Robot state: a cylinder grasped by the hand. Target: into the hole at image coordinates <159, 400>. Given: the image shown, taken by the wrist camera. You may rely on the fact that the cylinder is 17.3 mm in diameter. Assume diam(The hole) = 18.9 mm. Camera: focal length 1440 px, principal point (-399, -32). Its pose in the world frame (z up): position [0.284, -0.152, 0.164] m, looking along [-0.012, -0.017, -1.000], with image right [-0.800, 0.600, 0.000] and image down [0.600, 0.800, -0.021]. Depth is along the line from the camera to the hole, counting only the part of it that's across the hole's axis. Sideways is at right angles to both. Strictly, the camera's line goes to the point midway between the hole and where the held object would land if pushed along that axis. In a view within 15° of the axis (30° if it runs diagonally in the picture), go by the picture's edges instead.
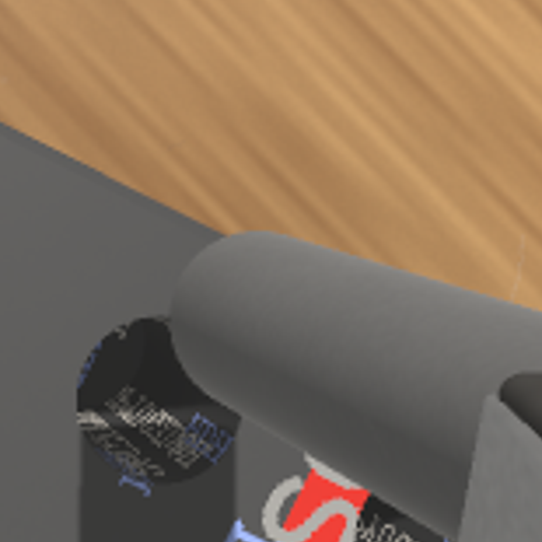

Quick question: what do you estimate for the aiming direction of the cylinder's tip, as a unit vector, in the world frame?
[0.01, 0.02, -1.00]
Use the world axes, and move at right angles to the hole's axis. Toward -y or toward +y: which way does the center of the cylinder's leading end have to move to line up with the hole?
+y
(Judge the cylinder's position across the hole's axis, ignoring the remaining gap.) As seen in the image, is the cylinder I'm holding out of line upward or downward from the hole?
upward
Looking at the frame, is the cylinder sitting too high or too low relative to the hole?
Too high
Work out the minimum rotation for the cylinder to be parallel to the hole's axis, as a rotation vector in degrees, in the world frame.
[-1, 1, 0]
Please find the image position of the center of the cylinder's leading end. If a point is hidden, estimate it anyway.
(250, 317)
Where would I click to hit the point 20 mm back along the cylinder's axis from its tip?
(357, 364)
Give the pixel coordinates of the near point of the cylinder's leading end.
(191, 281)
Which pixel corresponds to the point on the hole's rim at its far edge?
(231, 443)
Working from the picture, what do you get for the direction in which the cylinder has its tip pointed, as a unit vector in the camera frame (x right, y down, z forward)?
[0.00, 0.04, 1.00]
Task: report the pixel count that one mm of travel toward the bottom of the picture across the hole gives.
8.8
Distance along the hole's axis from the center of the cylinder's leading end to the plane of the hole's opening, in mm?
22.7 mm
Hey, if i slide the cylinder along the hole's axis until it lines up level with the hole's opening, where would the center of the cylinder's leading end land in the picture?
(159, 272)
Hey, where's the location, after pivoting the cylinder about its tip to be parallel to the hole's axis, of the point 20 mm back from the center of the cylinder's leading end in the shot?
(357, 369)
